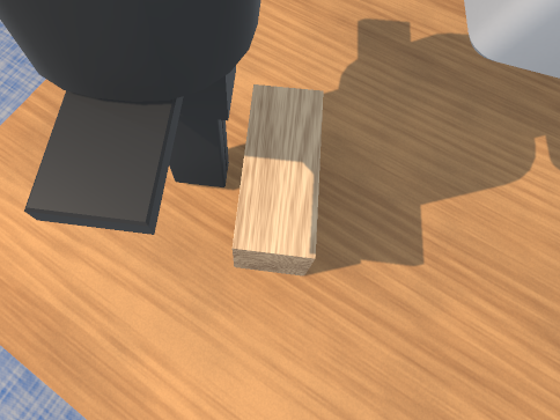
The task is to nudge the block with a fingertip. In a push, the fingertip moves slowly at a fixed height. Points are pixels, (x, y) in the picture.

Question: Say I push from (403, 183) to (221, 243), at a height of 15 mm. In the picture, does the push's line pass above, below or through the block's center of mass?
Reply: Below it

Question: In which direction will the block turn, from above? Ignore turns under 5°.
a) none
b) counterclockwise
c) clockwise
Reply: c
